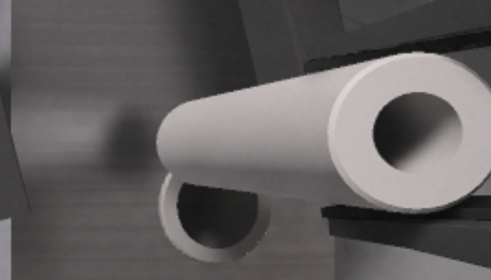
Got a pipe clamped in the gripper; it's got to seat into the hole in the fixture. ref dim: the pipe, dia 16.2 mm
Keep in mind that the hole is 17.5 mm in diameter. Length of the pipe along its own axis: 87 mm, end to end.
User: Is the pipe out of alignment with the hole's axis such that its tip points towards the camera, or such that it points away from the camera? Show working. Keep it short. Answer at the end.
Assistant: If it were straight, the pipe would be seen about 29° from end-on
It's seen about 13° from end-on
Its rear end leans 29 - 13 = 16° towards the camera, so its tip points away from the camera
=> away
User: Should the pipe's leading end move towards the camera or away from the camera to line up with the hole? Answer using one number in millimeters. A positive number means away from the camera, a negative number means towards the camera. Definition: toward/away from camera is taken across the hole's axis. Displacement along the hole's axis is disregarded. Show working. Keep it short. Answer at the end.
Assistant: Tip at (201, 142), hole at (217, 206)
Gap along the axis ≈ 13.8 mm
Pushed straight in, it lands at (166, 144)
Its miss has a component of 52.2 px towards the camera
Scale that way ≈ 4.69 px/mm
Offset = 52.2 / 4.69 = 11.1 mm
=> 11.1
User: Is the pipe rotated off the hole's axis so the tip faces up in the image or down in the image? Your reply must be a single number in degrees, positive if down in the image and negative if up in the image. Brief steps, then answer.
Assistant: Tip at (201, 142)
50 mm back along its center line: (291, 138)
If it were straight, that would be at (391, 131)
The difference has a component of 7.4 px down in the image
At about 7.25 px/mm, that's 7.4 / 7.25 = 1.0 mm
Its rear end leans asin(1.0 / 50) = 1° that way, so its tip points up in the image
=> -1
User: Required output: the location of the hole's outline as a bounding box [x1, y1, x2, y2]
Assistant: [177, 163, 258, 248]
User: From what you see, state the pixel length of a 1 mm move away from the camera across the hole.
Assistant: 4.7
